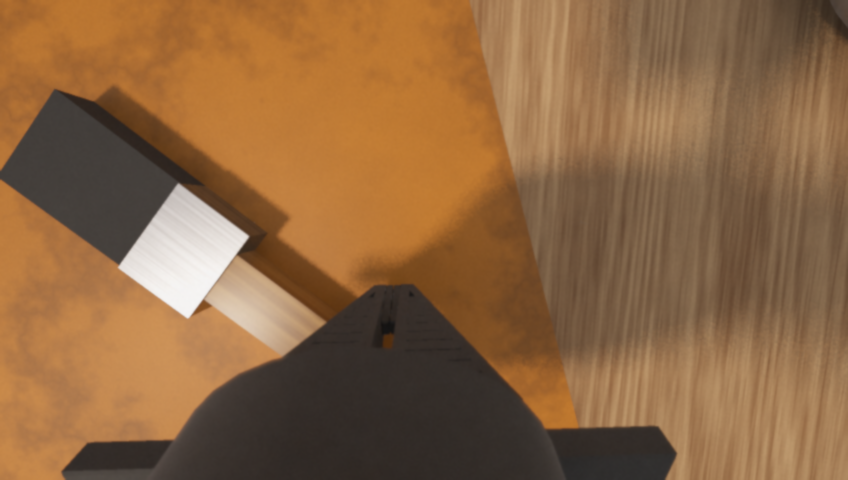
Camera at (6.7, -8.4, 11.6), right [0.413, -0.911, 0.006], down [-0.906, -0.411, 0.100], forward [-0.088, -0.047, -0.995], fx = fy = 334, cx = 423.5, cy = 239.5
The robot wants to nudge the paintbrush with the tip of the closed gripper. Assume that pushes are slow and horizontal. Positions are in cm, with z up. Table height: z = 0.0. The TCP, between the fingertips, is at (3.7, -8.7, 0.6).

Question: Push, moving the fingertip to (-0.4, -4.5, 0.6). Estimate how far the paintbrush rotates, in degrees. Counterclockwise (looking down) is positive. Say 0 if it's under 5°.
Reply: -31

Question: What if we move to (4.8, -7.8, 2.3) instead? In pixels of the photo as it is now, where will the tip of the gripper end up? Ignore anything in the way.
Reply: (378, 259)

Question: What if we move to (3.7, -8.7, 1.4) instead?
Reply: (392, 296)
